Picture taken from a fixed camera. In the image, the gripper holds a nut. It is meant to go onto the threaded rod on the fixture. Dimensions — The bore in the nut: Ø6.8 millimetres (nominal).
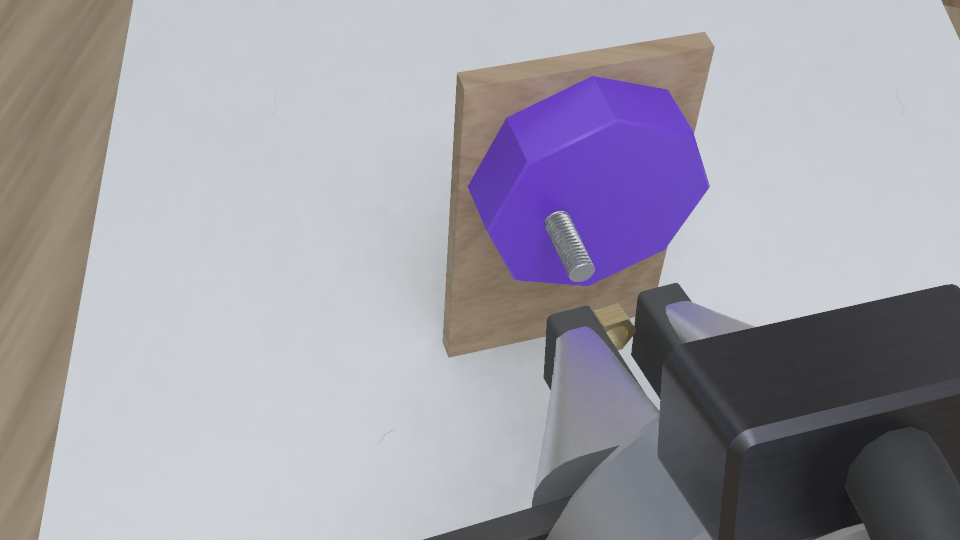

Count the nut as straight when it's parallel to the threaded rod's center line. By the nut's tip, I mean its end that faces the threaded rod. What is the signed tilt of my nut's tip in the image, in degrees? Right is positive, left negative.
-6°
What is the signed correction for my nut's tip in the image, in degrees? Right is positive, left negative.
6°
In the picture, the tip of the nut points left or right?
left
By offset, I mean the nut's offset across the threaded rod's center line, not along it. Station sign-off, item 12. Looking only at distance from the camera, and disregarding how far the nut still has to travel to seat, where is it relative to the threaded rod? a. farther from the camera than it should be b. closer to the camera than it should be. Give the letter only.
a
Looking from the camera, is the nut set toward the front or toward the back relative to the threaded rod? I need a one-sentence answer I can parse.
It is set toward the back.
